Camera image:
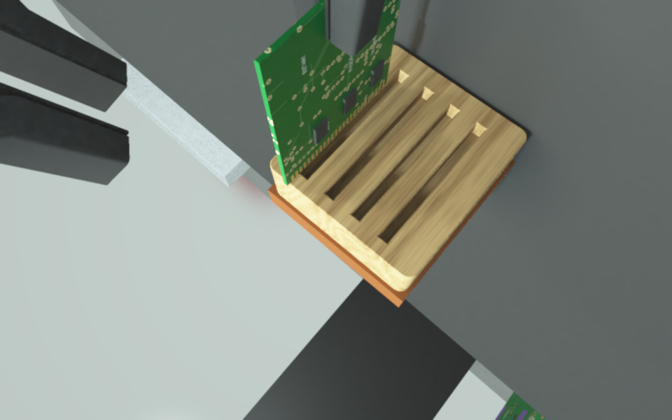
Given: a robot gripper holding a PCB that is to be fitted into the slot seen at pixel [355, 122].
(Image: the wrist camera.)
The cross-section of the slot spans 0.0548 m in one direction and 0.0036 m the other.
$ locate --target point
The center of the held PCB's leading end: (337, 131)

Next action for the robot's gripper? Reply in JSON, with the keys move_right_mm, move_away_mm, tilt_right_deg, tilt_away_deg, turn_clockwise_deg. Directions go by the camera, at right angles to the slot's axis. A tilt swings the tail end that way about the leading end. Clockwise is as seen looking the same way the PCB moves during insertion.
{"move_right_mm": 6.4, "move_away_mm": 5.2, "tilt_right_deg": -1, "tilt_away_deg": 0, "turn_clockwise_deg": 1}
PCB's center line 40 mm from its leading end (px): (338, 55)
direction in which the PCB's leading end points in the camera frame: [0.00, 0.35, 0.94]
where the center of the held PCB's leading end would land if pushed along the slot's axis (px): (337, 134)
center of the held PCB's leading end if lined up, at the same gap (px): (356, 118)
